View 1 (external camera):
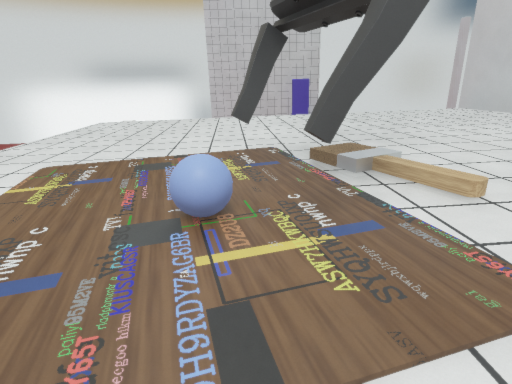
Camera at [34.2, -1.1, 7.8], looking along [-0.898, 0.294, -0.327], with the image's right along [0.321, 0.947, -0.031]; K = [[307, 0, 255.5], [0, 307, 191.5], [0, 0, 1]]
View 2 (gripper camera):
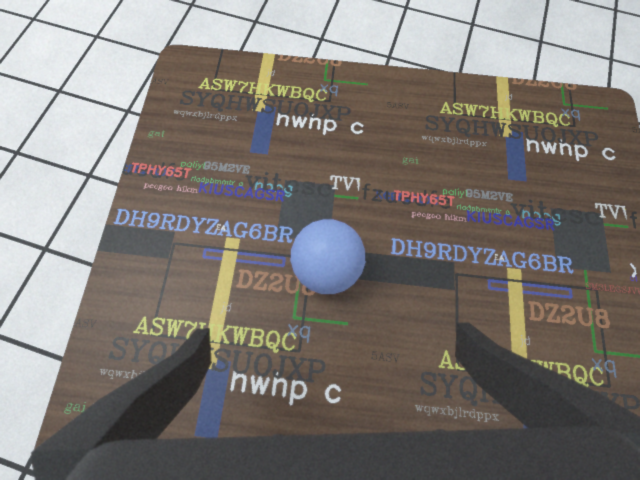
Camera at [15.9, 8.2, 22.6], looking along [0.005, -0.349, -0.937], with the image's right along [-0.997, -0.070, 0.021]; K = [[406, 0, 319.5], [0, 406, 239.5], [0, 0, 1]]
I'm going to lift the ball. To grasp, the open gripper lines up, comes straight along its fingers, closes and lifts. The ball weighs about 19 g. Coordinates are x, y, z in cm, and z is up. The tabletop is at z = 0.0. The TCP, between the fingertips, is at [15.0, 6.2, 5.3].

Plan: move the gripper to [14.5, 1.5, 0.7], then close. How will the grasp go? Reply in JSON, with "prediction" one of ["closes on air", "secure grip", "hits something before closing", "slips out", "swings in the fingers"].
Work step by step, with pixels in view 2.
Open fingertips: [252, 267] and [433, 264]
Their height above the table: 0.7 cm
Way in: clear.
The fingers overlap it by 3.0 cm from their tips.
Width at the pads: 3.8 cm
Once gripped, the pads press on it head-on.
Weight: about 19 g
Center of mass: [327, 256]
The pads can hold that.
Answer: {"prediction": "secure grip"}
